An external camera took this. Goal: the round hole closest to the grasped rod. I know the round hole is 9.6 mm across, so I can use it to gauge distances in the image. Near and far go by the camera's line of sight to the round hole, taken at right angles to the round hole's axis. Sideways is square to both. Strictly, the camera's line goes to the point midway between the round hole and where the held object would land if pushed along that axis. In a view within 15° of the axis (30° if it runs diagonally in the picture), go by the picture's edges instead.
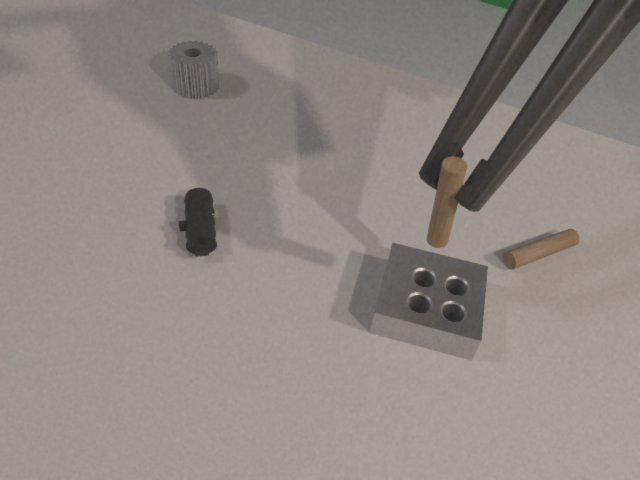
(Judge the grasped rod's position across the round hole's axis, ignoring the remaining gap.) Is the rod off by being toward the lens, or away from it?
Away from the lens, 4 mm.
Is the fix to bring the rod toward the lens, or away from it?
Toward the lens, 4 mm.
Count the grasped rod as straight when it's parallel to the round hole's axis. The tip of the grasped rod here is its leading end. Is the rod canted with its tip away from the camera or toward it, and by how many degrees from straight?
Tip away from the camera, 3°
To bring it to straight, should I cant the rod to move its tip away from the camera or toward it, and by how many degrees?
Tip toward the camera, 3°
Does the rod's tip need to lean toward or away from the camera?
It needs to lean toward the camera.
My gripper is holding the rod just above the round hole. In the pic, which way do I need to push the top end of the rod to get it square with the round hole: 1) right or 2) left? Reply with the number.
1
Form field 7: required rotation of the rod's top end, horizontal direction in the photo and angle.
Right, 4°
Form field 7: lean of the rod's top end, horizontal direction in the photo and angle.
Left, 4°
